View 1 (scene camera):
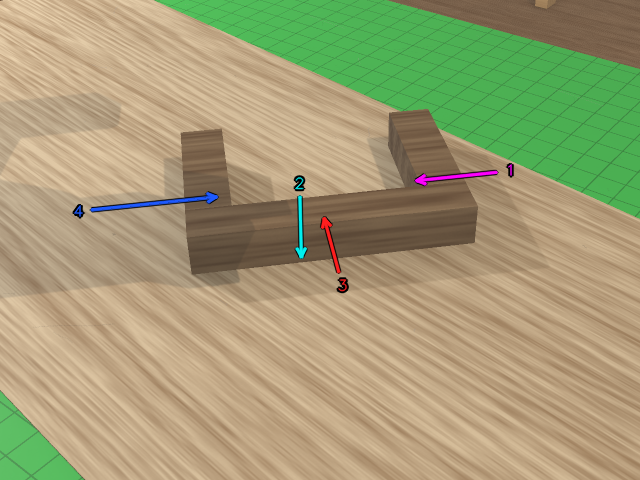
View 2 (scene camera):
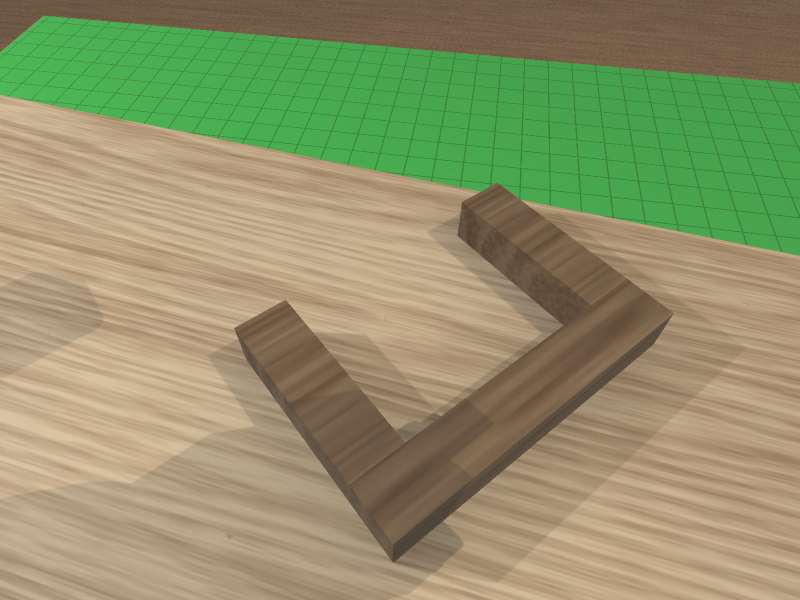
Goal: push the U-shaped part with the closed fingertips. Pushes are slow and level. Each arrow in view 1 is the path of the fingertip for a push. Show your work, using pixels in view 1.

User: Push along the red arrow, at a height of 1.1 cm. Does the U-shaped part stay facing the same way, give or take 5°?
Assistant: Center of mass: (323, 197)
Path: (338, 271) to (324, 218)
Looking along the push, its line passes 0.2 cm left of the center of mass.
That leaves almost no lever to turn it.
Answer: Yes
